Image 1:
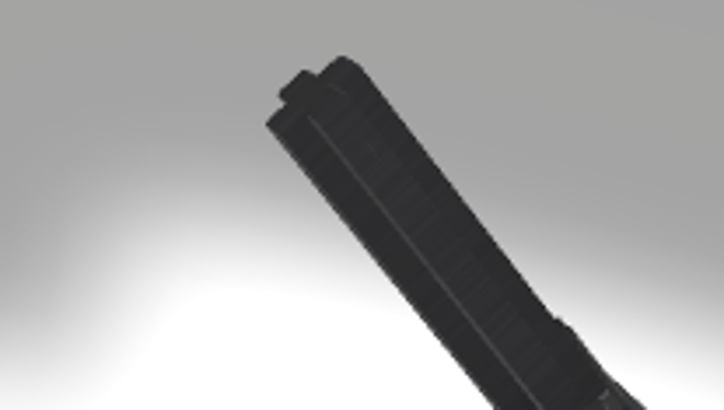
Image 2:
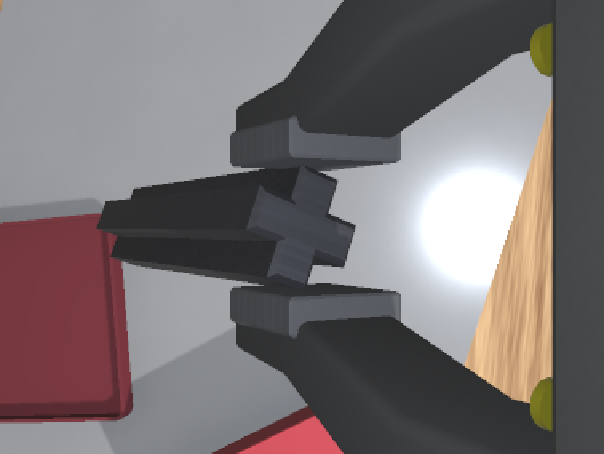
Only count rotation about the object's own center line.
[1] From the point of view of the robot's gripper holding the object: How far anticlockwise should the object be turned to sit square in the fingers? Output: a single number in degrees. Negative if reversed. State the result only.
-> +19
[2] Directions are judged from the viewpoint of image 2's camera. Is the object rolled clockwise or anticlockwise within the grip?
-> Clockwise
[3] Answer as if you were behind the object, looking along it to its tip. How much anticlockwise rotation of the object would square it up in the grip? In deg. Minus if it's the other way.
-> +19
